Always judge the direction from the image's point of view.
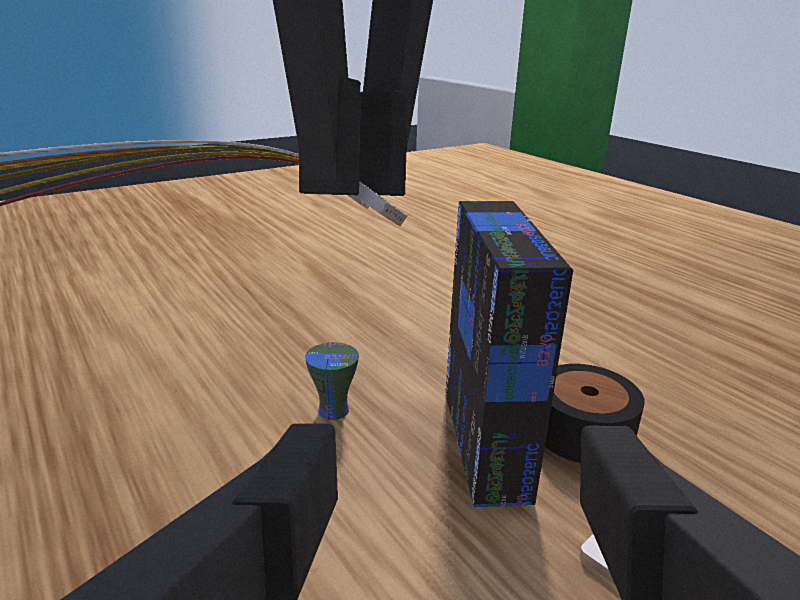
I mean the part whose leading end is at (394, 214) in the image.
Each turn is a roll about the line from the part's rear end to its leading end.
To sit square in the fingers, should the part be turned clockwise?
no
